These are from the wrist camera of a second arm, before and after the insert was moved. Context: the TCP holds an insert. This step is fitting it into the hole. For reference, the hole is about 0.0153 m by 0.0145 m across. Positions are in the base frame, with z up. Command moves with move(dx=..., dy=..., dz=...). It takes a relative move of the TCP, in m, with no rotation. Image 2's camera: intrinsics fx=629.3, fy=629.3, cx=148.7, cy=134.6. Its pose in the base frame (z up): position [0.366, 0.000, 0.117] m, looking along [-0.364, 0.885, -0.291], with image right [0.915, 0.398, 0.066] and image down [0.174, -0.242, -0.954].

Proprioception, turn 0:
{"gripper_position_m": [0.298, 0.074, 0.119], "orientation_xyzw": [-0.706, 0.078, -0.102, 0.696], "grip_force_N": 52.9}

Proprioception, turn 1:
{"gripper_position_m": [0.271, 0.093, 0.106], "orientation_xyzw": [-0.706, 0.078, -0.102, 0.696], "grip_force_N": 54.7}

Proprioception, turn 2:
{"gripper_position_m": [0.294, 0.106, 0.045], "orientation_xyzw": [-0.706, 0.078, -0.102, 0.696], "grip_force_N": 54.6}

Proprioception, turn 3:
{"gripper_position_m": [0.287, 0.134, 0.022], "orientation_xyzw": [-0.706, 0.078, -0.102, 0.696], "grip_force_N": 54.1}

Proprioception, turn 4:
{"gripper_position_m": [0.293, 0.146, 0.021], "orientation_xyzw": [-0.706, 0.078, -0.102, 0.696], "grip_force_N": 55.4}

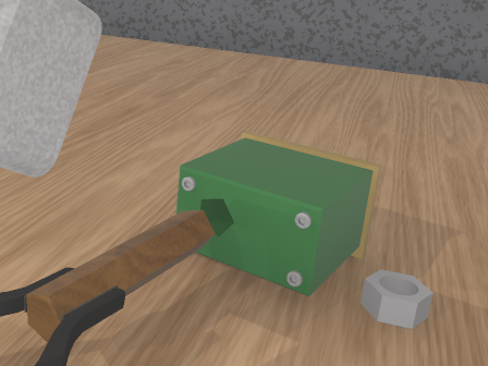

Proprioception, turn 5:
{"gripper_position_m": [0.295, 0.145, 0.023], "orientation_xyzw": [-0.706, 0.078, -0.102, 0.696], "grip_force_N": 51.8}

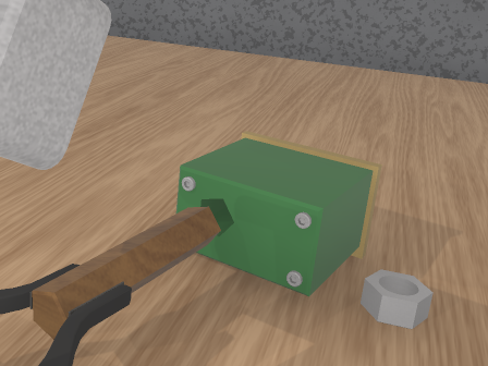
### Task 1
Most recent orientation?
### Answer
[-0.706, 0.078, -0.102, 0.696]
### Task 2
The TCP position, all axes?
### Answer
[0.295, 0.145, 0.023]
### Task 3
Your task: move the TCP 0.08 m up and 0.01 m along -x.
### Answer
move(dx=-0.010, dy=0.000, dz=0.080)
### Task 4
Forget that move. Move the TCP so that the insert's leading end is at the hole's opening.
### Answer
move(dx=0.001, dy=0.011, dz=-0.001)
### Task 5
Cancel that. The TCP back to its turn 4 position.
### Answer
move(dx=-0.002, dy=0.001, dz=-0.002)
